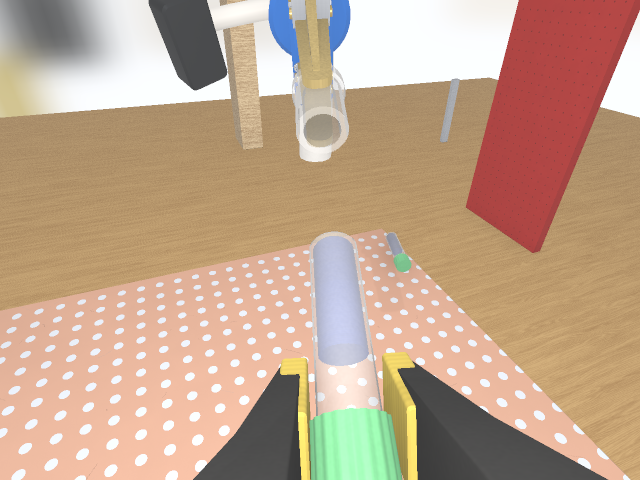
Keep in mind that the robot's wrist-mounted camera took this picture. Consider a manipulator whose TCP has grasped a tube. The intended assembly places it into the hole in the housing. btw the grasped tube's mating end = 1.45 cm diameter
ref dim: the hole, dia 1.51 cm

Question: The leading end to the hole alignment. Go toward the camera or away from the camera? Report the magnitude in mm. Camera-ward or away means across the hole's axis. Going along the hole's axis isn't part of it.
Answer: Toward, 5 mm
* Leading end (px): (332,246)
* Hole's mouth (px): (322,131)
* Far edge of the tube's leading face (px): (334,259)
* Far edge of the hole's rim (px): (324,147)
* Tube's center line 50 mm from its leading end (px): (349,418)
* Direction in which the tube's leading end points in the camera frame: [-0.05, -0.74, 0.67]
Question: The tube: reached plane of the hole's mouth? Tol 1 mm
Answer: No
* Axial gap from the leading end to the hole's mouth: 57 mm
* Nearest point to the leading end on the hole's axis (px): (333,235)
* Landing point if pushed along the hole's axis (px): (322,141)
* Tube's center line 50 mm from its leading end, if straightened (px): (349,418)
